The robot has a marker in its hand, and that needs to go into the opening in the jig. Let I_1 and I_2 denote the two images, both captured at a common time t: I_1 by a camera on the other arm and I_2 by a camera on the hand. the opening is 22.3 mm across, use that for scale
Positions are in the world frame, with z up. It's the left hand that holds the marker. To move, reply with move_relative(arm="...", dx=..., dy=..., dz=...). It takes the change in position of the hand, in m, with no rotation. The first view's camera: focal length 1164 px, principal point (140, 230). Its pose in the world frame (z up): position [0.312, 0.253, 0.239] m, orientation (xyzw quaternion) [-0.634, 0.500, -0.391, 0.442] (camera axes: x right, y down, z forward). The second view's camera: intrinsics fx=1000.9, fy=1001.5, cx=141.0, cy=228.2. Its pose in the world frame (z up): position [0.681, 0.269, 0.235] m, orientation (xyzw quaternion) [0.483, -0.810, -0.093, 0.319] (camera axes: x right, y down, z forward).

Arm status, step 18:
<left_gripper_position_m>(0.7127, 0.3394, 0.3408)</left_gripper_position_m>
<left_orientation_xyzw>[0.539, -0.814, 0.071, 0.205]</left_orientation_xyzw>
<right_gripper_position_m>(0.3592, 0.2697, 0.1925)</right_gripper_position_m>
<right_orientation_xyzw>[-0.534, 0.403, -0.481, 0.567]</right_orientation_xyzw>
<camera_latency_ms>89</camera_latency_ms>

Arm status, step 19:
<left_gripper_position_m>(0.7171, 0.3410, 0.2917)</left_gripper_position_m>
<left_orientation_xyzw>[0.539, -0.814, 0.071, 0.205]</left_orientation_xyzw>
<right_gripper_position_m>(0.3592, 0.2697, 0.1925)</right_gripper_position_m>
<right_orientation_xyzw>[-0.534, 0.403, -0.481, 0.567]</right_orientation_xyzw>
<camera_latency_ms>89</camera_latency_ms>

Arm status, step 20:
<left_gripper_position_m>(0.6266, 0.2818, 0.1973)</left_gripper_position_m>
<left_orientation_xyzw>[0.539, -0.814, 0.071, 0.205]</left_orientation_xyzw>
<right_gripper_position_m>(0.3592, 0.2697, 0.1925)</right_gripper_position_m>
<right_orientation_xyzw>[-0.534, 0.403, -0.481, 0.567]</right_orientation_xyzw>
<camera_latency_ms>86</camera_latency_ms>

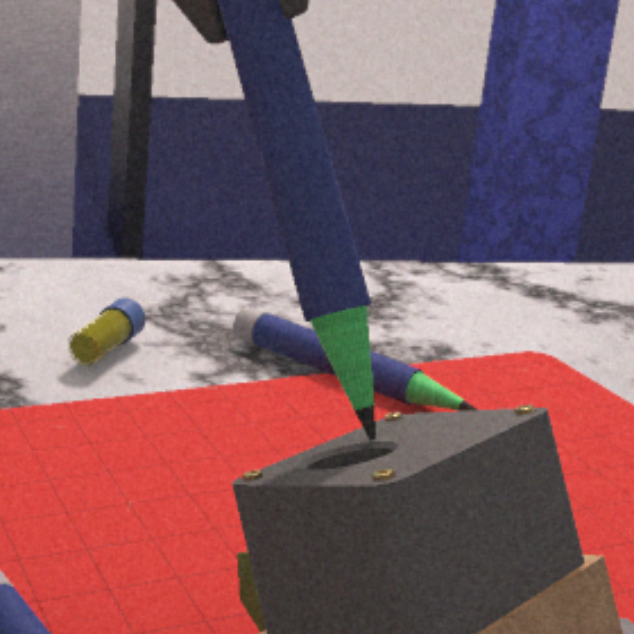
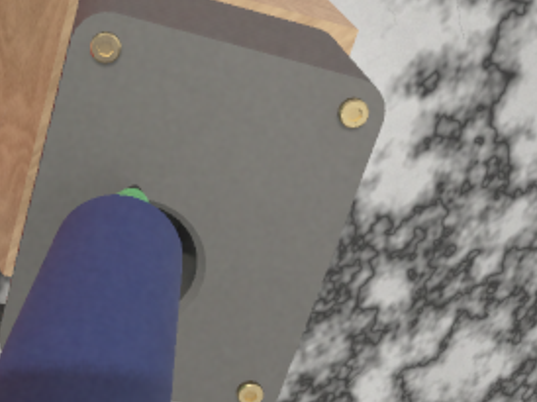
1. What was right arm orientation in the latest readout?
[-0.534, 0.403, -0.481, 0.567]
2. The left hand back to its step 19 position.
move_relative(arm="left", dx=0.0905, dy=0.0592, dz=0.0944)
